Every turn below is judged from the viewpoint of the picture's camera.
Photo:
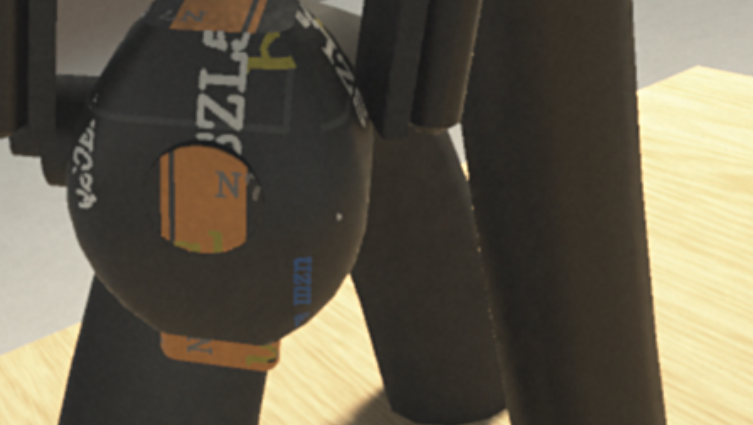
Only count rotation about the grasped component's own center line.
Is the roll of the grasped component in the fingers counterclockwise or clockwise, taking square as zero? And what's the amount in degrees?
Clockwise, 19°
